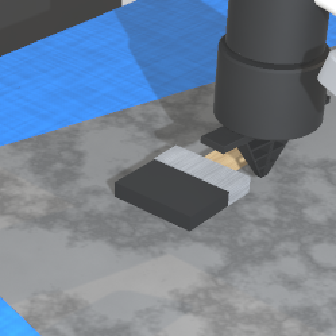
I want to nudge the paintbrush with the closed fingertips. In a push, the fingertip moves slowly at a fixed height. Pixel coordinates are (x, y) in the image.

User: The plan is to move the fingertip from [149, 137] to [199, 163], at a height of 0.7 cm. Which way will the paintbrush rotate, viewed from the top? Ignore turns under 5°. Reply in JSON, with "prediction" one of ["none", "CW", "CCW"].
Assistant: {"prediction": "none"}
